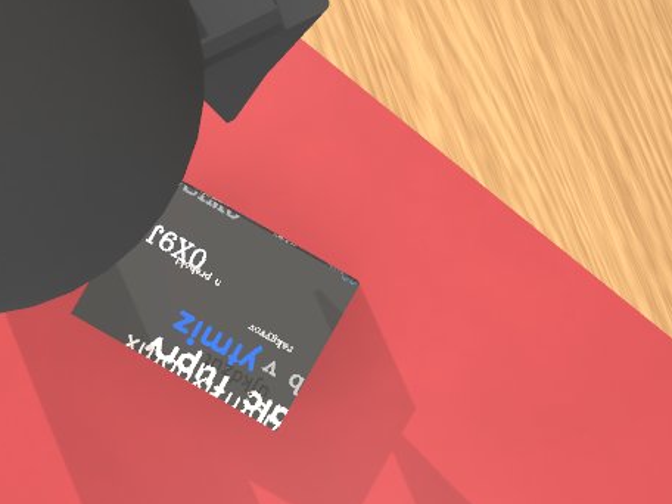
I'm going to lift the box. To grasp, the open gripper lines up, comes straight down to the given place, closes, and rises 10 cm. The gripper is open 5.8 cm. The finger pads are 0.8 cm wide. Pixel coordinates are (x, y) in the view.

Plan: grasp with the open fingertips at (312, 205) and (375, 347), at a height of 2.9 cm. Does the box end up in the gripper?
No.
